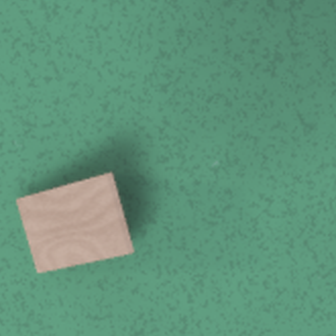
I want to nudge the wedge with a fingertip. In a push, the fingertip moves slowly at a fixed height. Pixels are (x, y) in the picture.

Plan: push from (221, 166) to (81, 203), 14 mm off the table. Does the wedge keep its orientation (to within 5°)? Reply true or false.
false
